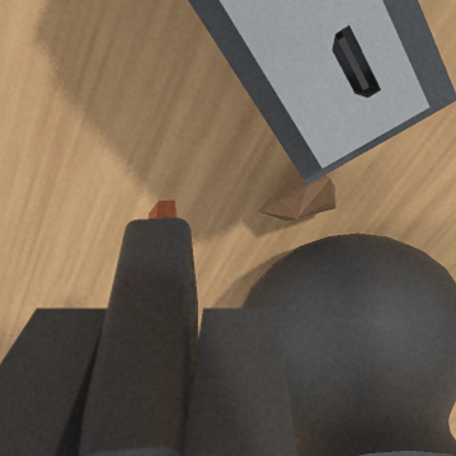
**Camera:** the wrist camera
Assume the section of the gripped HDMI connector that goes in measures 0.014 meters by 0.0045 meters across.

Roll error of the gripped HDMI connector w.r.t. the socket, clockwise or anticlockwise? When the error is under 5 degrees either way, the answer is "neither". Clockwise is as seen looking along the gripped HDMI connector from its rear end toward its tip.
Clockwise
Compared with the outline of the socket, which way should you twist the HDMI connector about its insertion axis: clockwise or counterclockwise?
Twist it counterclockwise.
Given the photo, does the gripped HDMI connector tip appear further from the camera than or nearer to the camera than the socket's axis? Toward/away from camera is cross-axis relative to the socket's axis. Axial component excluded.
Further
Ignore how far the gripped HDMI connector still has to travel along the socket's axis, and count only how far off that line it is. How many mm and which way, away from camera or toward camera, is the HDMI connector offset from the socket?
19.0 mm away from the camera.
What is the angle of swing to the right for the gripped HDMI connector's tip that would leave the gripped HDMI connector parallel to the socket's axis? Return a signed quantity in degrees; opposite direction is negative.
6
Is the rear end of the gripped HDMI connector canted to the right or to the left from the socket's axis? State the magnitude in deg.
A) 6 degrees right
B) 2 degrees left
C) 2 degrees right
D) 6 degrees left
A
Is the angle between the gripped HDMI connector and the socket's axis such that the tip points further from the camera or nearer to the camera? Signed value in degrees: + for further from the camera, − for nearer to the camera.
1
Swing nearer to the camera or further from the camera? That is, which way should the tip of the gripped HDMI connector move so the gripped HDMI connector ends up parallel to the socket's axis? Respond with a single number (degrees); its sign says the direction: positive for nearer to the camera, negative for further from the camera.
1
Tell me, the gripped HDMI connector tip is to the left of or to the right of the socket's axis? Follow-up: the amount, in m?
Left, 0.0349 m
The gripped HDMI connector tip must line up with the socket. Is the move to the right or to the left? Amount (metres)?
Right, 0.0349 m
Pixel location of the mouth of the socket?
(354, 65)
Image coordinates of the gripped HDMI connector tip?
(166, 237)
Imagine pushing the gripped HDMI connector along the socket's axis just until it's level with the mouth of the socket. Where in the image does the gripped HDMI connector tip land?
(189, 156)
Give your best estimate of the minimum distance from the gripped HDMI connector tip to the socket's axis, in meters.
0.0398 m
